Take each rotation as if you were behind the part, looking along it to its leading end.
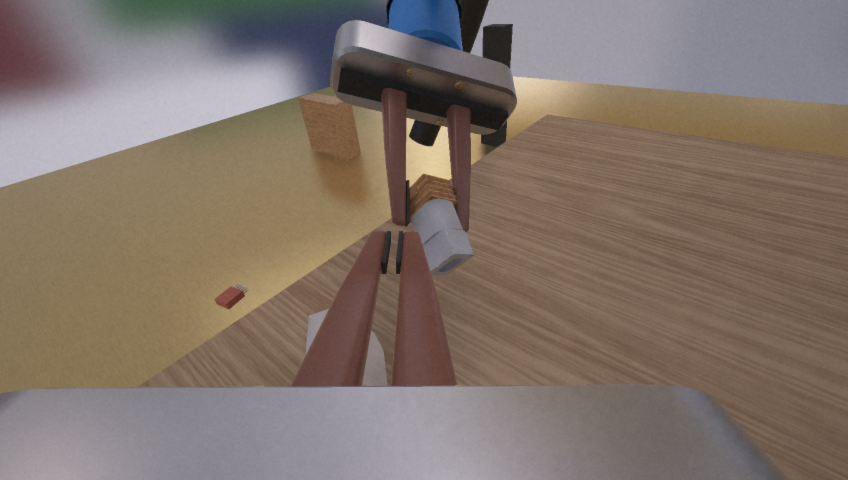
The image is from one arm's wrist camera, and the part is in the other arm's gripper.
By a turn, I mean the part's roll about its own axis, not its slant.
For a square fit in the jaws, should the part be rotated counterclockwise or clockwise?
clockwise

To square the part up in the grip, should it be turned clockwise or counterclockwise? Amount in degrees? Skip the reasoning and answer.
18.8° clockwise
